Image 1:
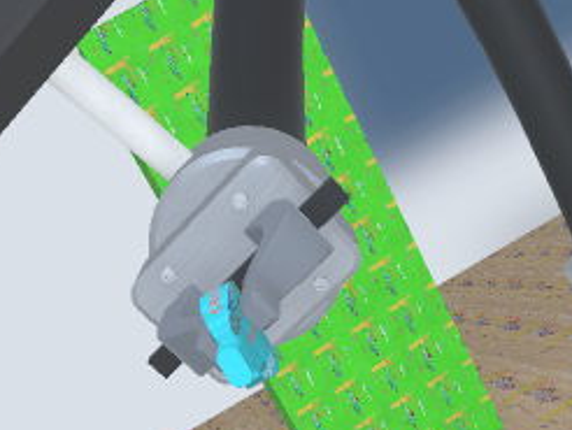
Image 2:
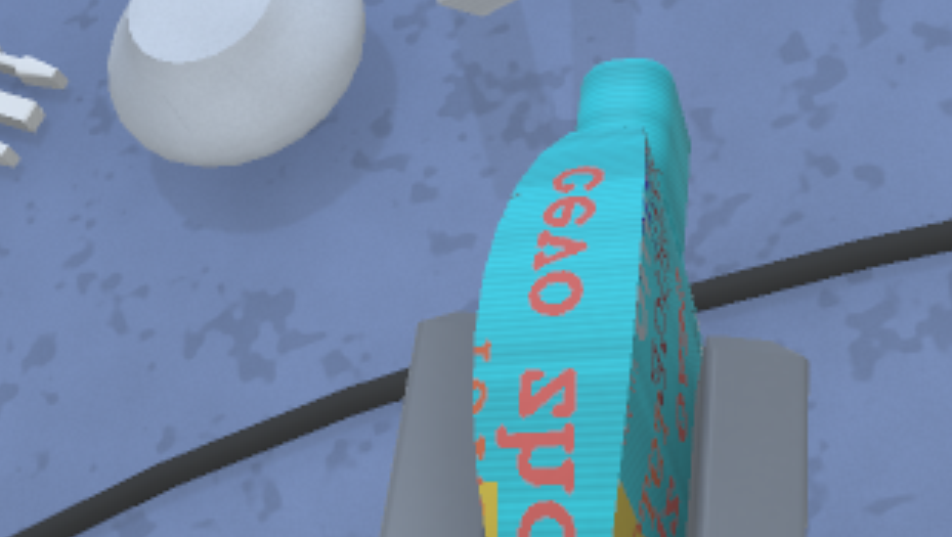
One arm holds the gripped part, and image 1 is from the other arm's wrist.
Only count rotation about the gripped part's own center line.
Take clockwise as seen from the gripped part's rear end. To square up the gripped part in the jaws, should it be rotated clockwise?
yes
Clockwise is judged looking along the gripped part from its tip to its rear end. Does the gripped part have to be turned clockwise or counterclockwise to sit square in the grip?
counterclockwise
